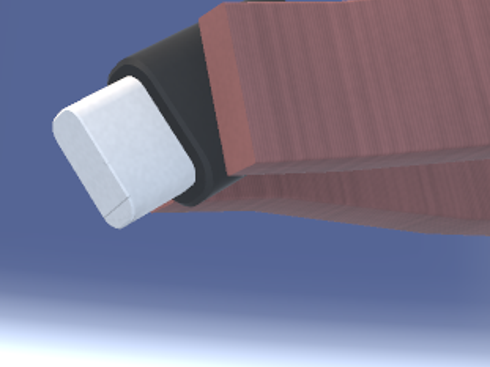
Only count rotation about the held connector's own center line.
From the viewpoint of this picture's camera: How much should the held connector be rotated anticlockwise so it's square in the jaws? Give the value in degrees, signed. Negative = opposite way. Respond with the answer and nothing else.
-7
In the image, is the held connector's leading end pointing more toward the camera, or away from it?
Toward
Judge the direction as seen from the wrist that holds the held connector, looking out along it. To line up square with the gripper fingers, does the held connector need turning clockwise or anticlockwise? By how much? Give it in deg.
7 degrees anticlockwise
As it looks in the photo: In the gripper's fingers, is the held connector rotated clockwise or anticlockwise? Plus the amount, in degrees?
7 degrees anticlockwise
